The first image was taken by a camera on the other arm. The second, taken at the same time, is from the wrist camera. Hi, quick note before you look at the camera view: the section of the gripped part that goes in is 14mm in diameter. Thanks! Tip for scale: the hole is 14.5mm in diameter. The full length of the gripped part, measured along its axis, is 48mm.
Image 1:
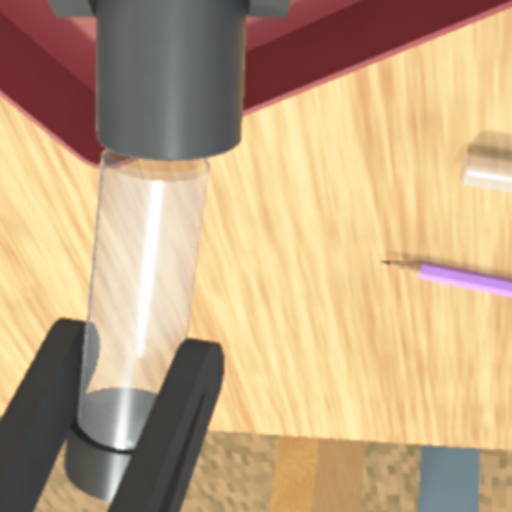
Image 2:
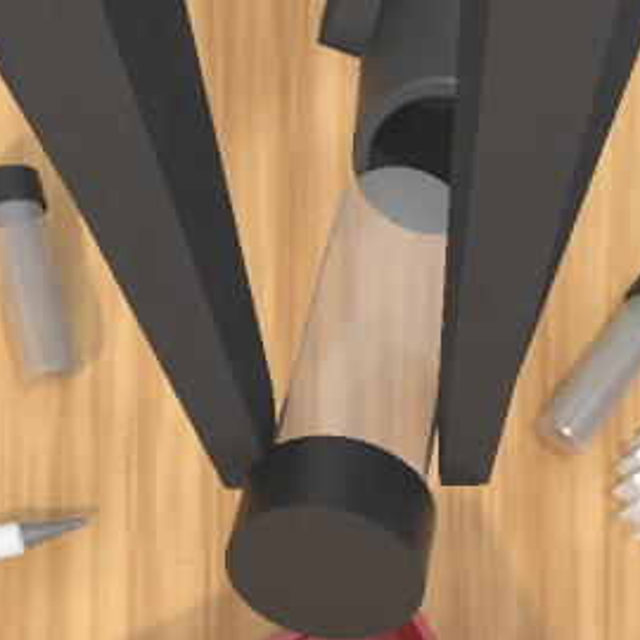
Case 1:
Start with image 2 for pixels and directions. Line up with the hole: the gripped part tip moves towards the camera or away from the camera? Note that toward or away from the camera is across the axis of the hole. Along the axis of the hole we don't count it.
towards
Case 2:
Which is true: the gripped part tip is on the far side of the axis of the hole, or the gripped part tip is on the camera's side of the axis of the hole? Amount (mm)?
far side, 4.6 mm
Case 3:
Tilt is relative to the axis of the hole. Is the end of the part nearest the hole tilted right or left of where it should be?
right
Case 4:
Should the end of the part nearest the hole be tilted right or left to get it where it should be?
left
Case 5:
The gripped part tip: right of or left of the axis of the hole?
left
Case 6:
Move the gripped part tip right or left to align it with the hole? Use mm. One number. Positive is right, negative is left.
3.5
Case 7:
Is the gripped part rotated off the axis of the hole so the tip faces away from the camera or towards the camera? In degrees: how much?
towards, 0.4 deg
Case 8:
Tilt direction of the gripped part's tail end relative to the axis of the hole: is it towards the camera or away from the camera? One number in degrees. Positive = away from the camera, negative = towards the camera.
0.4
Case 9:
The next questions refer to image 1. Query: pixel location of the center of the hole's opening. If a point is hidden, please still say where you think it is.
(169, 139)
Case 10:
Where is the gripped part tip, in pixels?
(156, 153)
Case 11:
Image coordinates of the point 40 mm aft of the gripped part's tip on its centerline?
(127, 417)
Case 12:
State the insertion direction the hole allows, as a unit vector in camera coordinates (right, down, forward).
[0.02, -0.94, -0.33]
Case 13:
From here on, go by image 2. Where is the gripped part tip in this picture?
(403, 222)
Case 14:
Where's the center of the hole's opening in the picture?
(440, 162)
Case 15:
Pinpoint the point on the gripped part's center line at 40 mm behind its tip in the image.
(340, 504)
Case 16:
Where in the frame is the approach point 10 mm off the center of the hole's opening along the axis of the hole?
(438, 222)
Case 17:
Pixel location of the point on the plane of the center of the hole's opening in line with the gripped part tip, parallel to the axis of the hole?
(404, 200)
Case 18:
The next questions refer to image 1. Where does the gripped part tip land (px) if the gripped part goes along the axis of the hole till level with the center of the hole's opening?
(157, 126)
